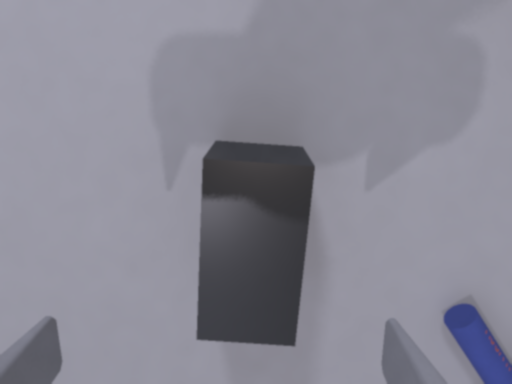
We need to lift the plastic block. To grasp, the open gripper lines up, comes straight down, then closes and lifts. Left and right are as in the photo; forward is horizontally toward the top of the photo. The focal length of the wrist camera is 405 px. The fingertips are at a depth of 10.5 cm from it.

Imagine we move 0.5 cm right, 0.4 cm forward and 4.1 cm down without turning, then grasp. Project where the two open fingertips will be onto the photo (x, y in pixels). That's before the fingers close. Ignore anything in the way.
(128, 260) and (365, 261)

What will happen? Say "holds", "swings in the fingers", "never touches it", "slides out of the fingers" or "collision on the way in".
never touches it

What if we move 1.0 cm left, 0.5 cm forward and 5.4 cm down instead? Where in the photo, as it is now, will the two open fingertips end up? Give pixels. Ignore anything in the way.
(99, 241) and (317, 242)

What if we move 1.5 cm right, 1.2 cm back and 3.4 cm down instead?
(153, 309) and (394, 311)

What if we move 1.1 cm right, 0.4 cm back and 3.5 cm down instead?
(140, 289) and (383, 290)

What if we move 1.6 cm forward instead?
(51, 285) and (388, 287)
